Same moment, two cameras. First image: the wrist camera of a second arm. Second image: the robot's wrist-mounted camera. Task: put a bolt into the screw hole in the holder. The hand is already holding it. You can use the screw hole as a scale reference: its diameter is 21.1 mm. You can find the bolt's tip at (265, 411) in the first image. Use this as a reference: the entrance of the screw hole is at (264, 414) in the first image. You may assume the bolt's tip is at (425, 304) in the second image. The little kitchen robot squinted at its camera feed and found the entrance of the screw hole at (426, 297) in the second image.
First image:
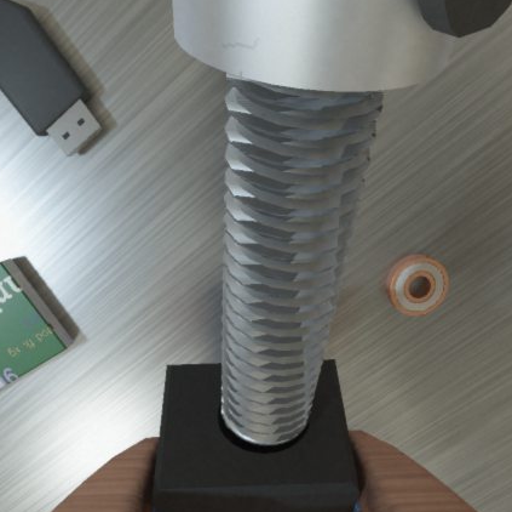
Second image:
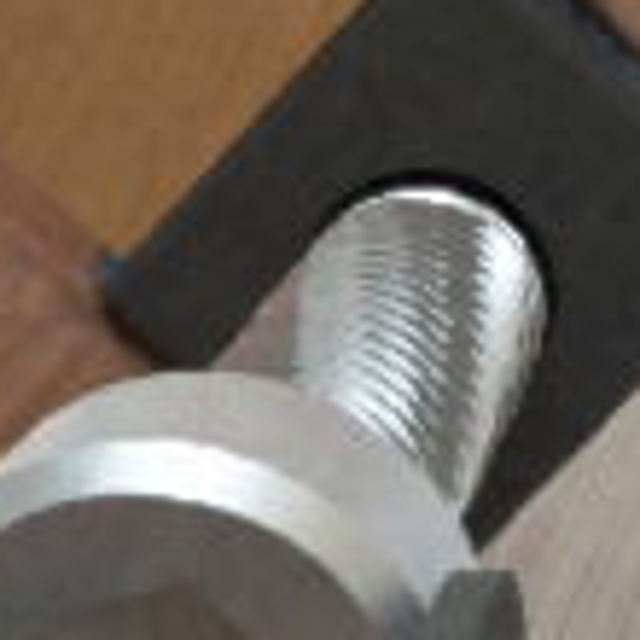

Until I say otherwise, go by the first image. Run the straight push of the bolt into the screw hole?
Not yet. Tilt the bolt's back end 4° left, pivoting on its leading end. Then guide it straight in.
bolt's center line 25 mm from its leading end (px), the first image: (275, 326)
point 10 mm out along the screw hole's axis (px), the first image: (264, 384)
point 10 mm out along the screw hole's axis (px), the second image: (411, 325)
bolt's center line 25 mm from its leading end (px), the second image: (366, 399)
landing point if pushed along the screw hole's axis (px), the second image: (426, 302)
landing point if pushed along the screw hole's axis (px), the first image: (265, 413)
